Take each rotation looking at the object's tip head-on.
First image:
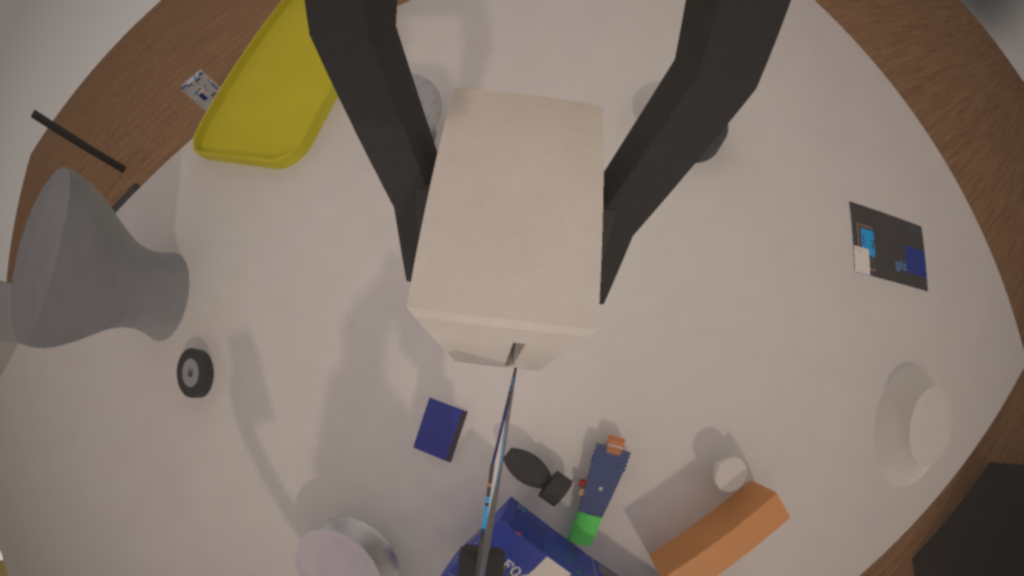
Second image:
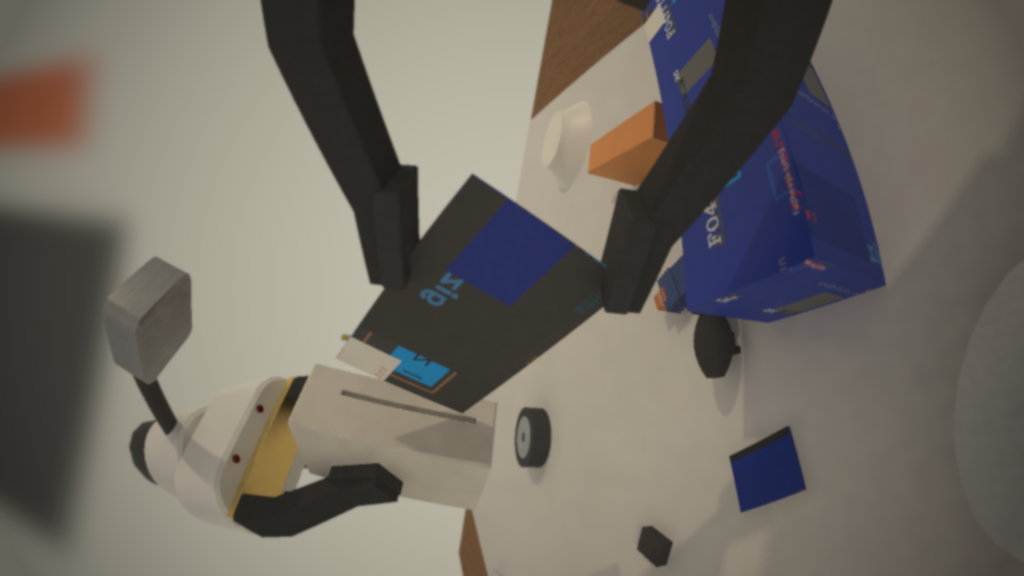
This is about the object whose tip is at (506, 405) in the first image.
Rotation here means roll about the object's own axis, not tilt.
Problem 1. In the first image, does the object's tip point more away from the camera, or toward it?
Toward
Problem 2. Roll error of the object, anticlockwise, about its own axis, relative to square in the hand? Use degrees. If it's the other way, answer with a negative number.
-5
